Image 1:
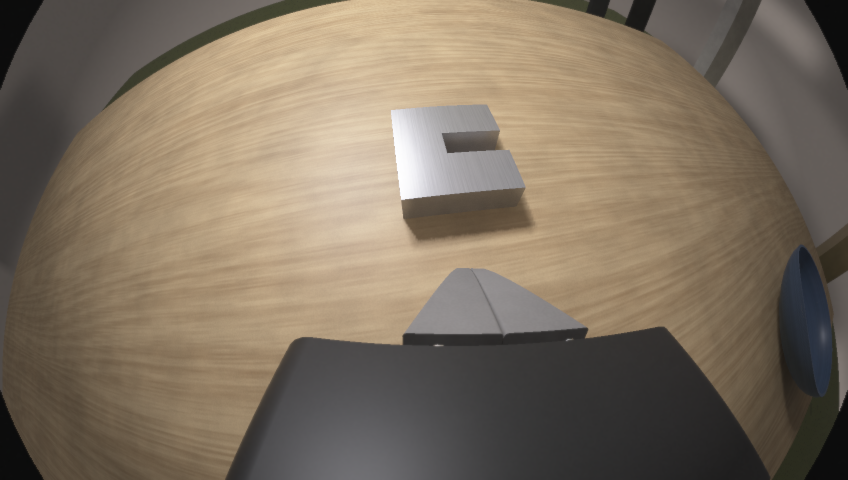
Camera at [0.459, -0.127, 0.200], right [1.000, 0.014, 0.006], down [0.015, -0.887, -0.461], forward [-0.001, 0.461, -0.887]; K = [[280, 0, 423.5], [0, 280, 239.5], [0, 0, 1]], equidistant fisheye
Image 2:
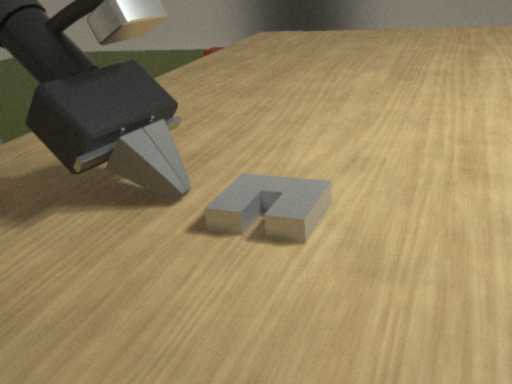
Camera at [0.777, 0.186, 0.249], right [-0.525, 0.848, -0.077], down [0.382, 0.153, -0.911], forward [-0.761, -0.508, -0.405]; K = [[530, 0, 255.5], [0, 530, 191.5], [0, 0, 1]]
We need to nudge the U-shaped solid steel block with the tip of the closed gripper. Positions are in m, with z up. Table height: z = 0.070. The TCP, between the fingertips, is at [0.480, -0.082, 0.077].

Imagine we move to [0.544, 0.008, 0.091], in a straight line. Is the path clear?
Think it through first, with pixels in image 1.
Path of the gripper's tip: [468, 277] to [556, 134]
Height above the table: 0.007 m to 0.021 m
After 0.052 m, a finger hits the U-shaped solid steel block at [510, 188].
Answer: No
